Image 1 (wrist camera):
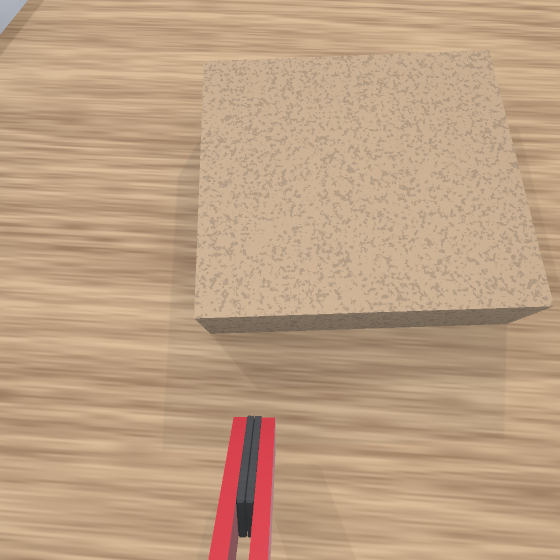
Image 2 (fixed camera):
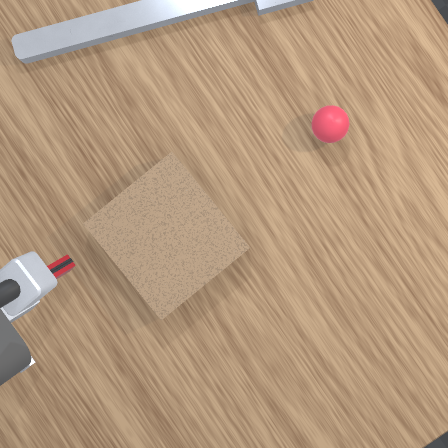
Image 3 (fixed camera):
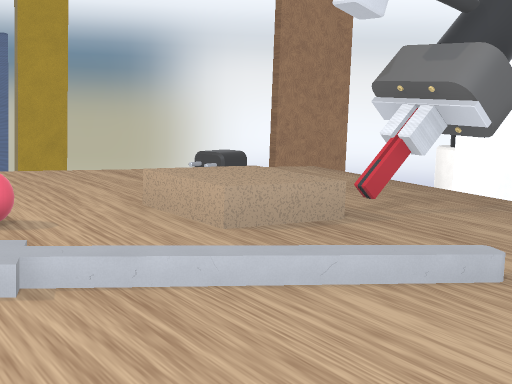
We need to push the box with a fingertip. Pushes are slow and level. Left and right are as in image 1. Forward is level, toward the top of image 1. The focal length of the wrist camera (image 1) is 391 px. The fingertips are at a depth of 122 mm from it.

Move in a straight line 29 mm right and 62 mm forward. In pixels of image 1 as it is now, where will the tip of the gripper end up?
(338, 248)

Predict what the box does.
It slides along with almost no turn.

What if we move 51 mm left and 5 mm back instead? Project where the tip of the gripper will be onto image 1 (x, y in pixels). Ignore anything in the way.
(92, 450)
